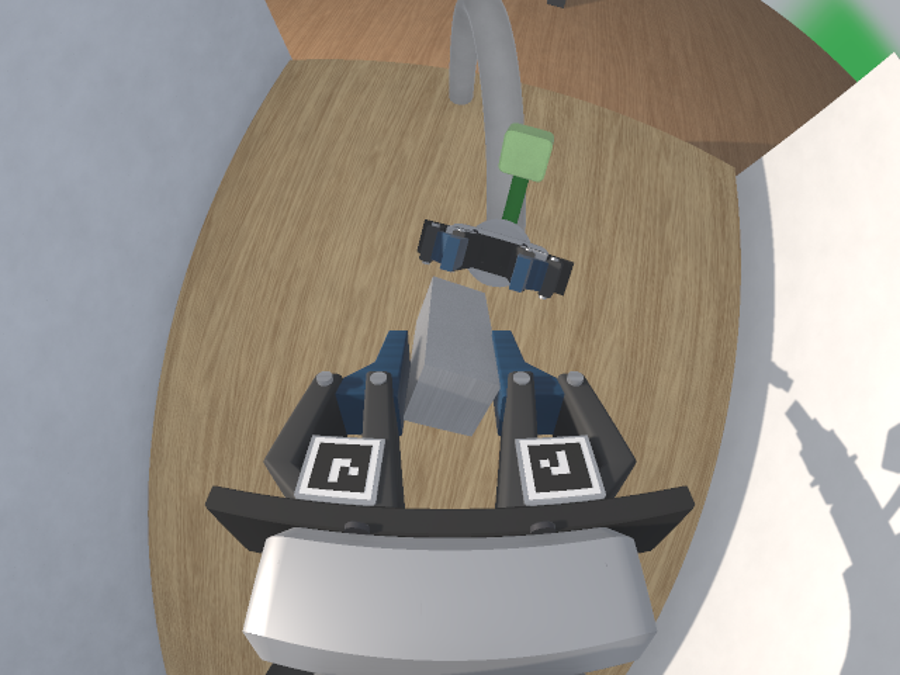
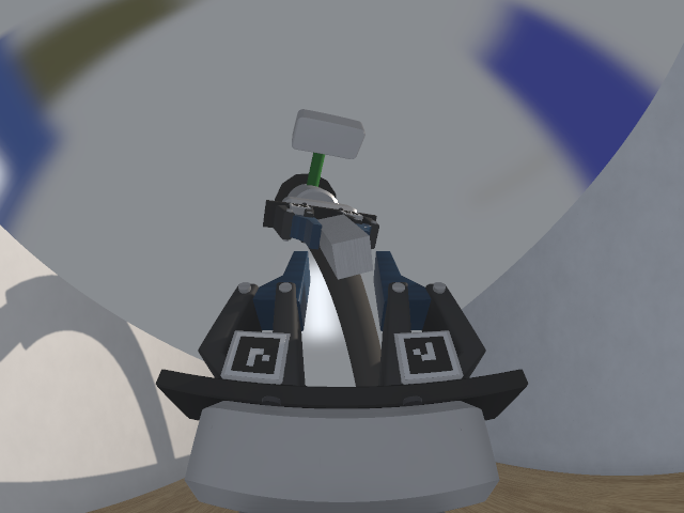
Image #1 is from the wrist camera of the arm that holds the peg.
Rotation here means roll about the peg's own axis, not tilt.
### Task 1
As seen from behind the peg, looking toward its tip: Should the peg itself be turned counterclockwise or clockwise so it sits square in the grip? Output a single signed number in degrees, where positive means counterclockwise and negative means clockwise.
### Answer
20
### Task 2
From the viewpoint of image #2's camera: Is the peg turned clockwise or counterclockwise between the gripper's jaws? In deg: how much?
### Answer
20° counterclockwise
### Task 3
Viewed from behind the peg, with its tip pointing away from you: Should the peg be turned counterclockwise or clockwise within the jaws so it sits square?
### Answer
counterclockwise
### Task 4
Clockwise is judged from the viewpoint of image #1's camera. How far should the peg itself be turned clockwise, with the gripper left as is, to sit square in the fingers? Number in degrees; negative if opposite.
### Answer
-20
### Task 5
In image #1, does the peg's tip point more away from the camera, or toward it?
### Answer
away
